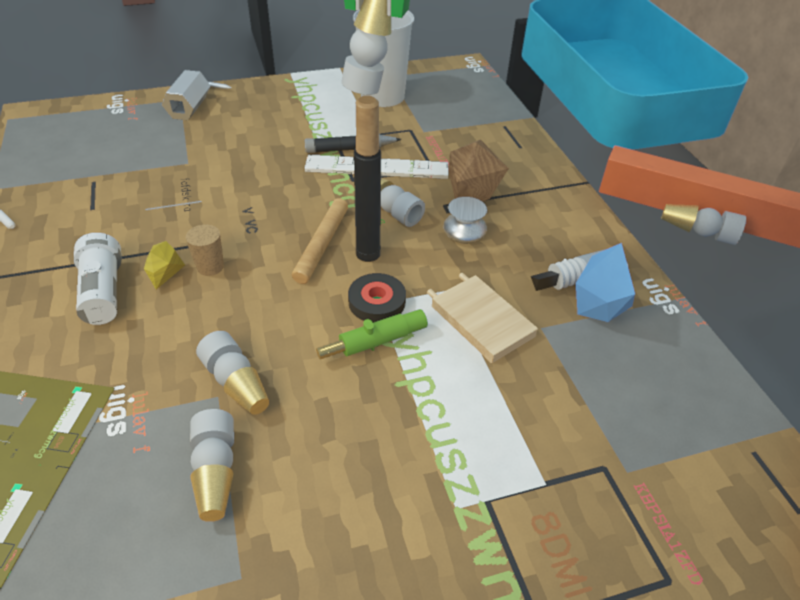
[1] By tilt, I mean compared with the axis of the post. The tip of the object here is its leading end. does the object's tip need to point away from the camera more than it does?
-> yes
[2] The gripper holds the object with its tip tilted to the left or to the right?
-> The tip is tilted to the left.
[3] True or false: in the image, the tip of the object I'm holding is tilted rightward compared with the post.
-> False
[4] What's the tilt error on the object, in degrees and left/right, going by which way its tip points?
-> 13° left
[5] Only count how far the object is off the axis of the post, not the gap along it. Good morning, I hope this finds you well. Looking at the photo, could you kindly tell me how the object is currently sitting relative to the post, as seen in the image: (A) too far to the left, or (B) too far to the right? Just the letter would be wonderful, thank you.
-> A
